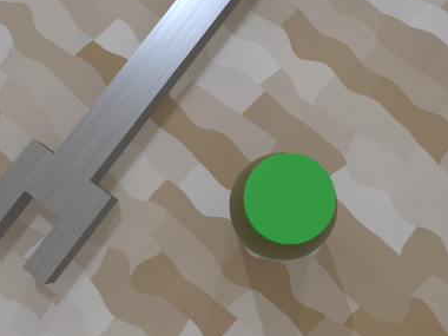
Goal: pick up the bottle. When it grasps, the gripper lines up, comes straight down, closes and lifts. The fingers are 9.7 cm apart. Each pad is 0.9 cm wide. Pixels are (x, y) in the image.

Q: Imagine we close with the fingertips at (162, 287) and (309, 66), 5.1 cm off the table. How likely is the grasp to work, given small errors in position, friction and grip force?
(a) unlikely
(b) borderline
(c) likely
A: a
